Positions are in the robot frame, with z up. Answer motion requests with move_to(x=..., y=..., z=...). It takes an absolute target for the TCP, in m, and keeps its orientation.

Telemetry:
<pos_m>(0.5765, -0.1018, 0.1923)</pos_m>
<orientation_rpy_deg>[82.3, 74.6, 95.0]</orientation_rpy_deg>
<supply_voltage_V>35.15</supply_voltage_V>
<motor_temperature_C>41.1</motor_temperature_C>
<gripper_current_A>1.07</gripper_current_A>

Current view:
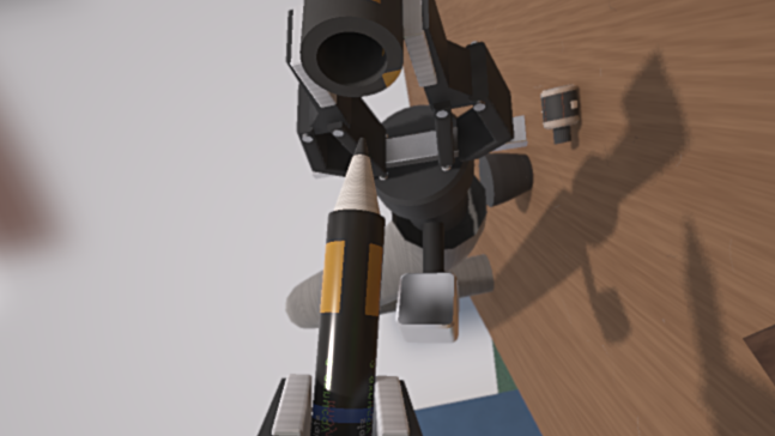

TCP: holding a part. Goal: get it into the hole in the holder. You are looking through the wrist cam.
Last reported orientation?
[82.3, 74.6, 95.0]
